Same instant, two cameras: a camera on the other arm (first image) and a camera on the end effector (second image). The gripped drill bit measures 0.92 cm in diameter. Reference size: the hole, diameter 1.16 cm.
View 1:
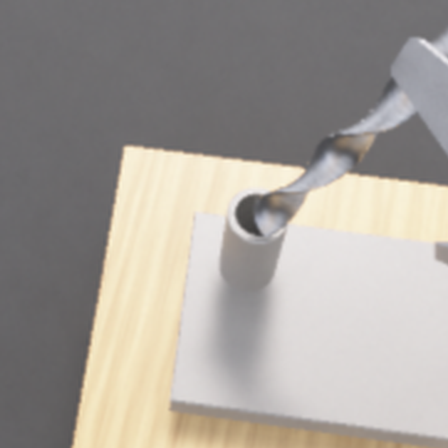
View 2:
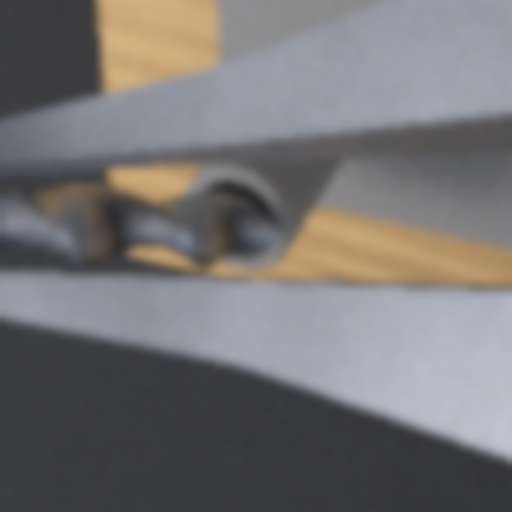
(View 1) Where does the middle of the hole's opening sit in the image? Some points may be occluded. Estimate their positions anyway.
[258, 214]

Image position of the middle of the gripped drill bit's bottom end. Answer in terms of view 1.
[262, 220]

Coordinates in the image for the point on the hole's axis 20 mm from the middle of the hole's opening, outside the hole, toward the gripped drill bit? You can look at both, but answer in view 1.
[267, 173]

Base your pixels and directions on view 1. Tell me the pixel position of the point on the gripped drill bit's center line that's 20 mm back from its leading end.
[315, 173]

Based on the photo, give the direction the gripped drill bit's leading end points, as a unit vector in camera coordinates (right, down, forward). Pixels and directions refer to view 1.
[-0.54, 0.57, 0.62]

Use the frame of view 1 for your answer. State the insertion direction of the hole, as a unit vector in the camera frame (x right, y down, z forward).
[-0.02, 0.52, 0.85]

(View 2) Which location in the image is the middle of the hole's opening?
[236, 220]

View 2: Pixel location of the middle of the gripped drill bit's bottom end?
[251, 233]

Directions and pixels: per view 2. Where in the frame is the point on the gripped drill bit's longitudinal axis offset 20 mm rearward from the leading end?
[162, 230]

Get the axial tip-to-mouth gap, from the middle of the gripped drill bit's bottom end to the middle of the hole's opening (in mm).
3.3 mm

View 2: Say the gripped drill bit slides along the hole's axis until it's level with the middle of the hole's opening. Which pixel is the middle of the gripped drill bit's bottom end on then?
[260, 219]

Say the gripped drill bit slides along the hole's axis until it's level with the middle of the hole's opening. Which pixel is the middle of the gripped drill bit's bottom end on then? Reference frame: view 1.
[260, 226]

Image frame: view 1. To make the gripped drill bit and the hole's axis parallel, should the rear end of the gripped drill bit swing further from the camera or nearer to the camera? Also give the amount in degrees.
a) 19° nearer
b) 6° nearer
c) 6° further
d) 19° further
a

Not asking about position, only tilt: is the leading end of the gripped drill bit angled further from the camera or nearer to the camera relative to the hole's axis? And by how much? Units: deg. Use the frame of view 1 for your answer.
nearer, 19°

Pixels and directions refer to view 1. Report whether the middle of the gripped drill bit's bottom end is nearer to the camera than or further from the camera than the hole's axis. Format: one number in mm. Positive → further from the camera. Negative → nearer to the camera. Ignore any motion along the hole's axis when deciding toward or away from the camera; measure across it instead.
-3.1

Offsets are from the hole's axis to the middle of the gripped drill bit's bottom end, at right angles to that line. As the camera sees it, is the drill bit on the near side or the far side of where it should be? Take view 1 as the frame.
the near side
